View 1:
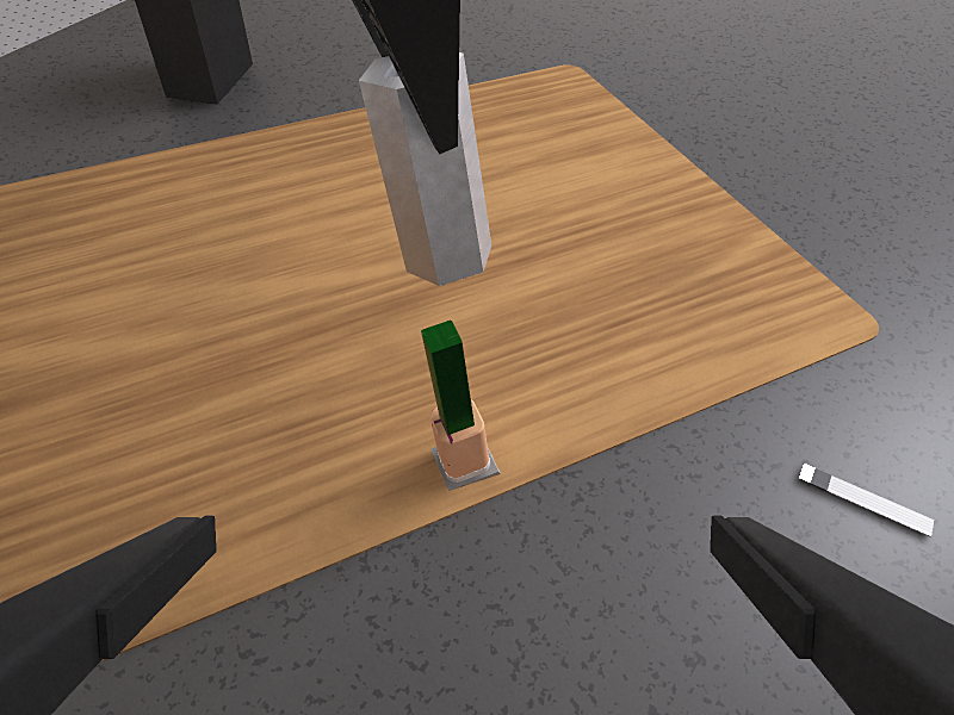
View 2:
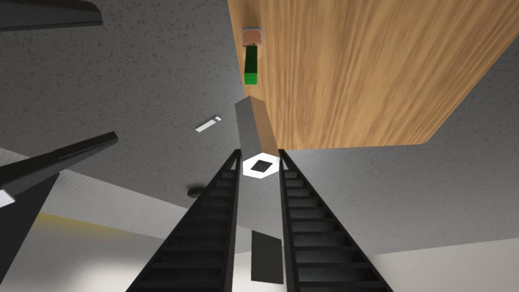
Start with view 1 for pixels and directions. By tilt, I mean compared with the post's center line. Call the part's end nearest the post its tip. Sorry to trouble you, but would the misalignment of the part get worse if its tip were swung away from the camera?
No

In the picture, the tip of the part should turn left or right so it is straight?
left

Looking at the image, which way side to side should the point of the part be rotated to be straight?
Left

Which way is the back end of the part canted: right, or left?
It's canted left.

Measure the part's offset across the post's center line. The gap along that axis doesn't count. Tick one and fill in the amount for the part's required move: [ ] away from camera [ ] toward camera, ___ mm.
Toward camera, 1.1 mm

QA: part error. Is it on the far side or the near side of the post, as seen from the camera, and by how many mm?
Far side, 1.1 mm

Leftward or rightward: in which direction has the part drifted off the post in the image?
Rightward

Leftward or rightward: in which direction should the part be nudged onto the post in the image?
Leftward

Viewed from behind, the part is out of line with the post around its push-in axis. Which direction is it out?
Clockwise

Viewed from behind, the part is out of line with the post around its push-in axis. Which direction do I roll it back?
Counterclockwise
